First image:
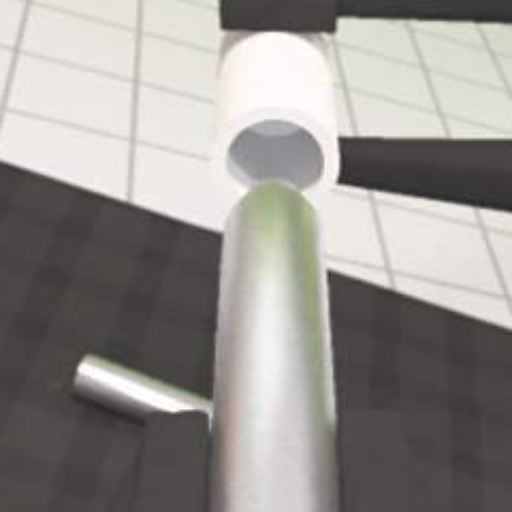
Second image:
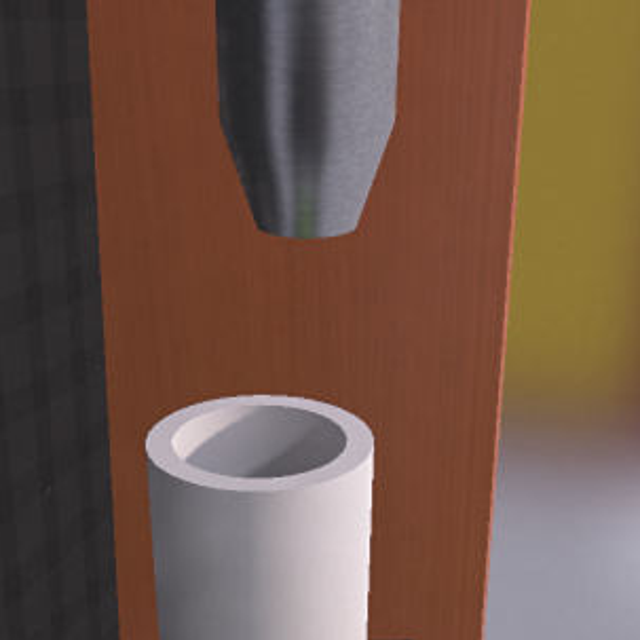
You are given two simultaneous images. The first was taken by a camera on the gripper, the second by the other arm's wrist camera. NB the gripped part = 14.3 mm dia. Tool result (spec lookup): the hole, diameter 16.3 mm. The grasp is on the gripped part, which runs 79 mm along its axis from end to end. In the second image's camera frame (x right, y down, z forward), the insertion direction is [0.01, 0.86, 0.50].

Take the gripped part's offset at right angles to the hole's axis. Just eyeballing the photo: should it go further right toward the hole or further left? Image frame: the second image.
It should go further left.
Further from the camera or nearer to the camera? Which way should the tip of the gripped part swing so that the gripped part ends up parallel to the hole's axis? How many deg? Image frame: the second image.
0 deg
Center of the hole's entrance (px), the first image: [274, 164]
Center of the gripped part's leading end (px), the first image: [273, 203]
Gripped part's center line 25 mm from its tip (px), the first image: [273, 299]
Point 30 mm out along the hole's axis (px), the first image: [275, 264]
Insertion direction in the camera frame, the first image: [-0.02, -0.59, 0.81]
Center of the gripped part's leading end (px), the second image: [306, 224]
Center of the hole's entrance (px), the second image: [259, 439]
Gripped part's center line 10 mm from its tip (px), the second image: [306, 100]
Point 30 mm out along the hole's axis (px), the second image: [254, 98]
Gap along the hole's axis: 19.8 mm
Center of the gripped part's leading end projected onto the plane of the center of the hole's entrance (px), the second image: [305, 437]
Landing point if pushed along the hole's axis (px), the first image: [273, 141]
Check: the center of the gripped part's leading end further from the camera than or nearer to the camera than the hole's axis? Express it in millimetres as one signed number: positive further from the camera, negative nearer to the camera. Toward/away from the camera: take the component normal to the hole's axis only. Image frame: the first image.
-4.3
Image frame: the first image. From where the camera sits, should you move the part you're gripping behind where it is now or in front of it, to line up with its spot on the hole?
Behind
